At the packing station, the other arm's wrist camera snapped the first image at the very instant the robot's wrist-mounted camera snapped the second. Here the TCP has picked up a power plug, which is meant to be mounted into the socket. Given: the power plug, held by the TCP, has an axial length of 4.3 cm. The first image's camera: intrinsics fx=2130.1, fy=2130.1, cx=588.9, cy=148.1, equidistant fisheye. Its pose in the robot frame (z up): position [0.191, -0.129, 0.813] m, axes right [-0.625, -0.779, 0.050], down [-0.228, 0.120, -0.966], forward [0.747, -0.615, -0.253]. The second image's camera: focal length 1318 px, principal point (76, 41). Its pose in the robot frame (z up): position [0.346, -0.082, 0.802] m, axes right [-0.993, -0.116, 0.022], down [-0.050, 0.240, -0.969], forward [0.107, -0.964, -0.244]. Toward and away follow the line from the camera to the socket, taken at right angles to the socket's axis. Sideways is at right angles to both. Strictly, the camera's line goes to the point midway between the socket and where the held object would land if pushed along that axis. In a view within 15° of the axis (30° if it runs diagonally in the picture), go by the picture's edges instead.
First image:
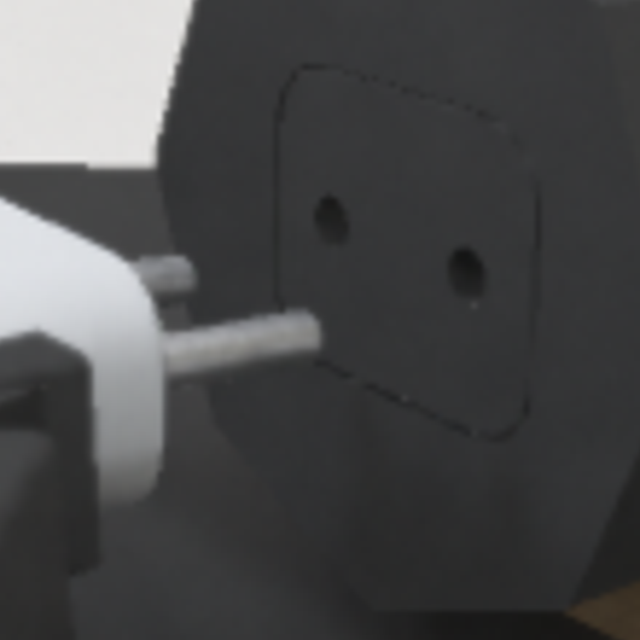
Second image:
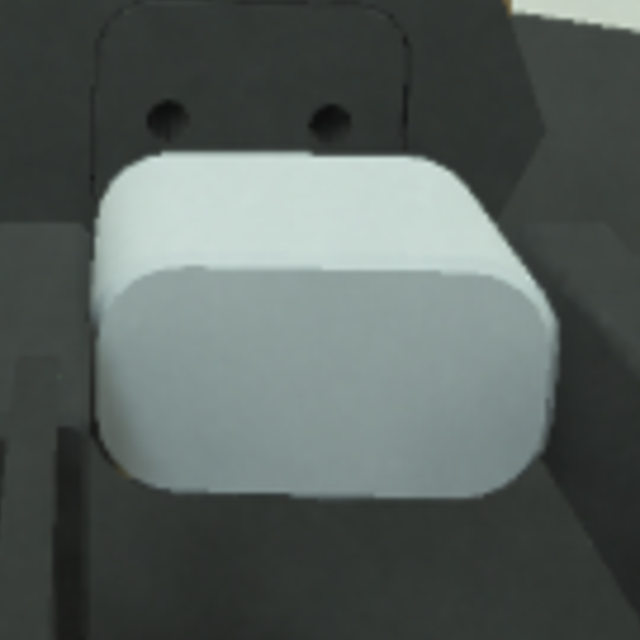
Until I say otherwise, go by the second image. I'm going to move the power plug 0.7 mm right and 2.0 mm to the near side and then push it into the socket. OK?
Yes. It's already straight, so go ahead.

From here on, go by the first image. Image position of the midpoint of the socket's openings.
(396, 248)

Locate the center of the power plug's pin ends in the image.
(245, 305)

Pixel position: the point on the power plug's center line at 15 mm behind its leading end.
(92, 334)

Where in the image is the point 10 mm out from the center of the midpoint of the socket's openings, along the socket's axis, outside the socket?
(307, 268)

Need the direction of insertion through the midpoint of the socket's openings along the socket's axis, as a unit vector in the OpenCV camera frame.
[0.71, -0.14, 0.69]

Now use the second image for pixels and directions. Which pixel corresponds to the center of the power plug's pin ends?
(267, 189)

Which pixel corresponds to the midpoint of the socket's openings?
(249, 122)

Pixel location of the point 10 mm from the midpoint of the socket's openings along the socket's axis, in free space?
(259, 150)

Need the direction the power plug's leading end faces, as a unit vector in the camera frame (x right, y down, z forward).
[0.05, -0.22, 0.97]

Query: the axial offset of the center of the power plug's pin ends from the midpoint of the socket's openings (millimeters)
16.7 mm

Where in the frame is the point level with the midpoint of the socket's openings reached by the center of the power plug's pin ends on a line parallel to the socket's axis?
(249, 139)

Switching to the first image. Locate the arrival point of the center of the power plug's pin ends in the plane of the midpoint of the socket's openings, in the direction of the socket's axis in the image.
(396, 270)
